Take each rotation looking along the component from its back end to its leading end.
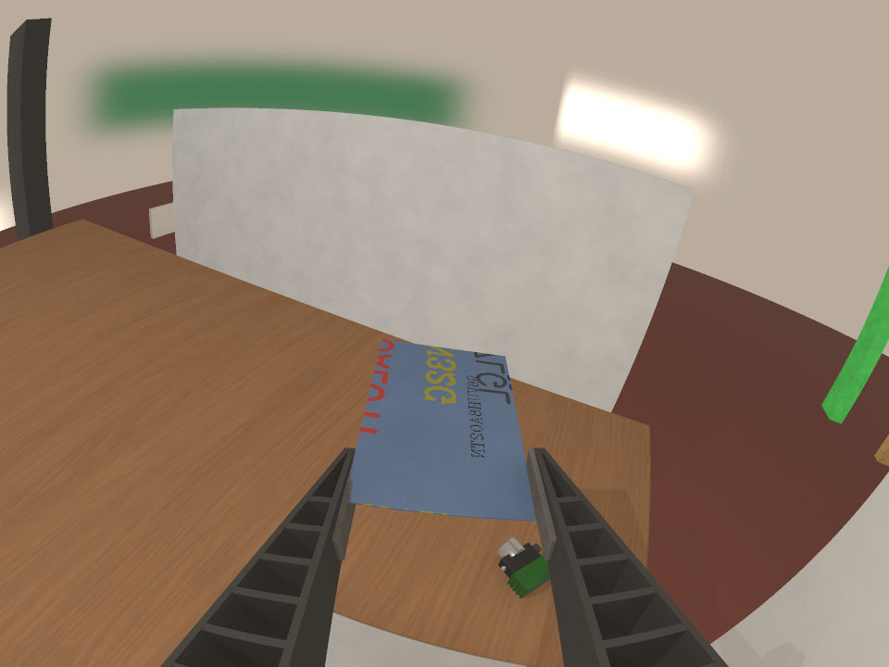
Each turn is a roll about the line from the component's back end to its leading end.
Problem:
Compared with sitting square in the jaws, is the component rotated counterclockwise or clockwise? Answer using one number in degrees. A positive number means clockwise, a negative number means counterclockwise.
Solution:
9
